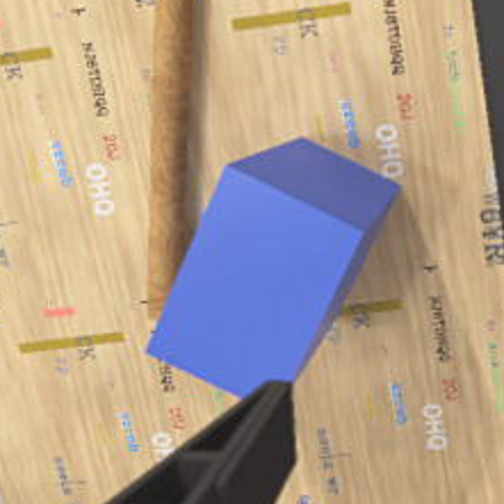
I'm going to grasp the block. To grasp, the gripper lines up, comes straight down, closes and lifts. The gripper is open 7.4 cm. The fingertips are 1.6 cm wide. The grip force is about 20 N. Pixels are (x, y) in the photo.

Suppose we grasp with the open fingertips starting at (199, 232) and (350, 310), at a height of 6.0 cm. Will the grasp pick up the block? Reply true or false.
true
